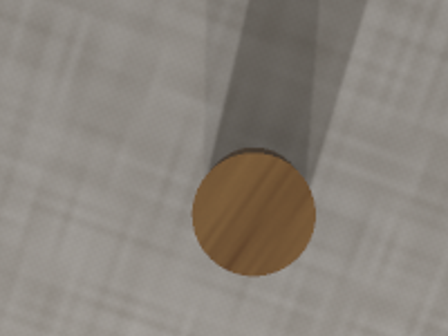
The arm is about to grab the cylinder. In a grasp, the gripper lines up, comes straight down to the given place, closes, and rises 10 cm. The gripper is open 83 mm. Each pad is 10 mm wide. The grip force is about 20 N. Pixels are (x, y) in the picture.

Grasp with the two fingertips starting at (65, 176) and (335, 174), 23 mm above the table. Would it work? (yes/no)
yes
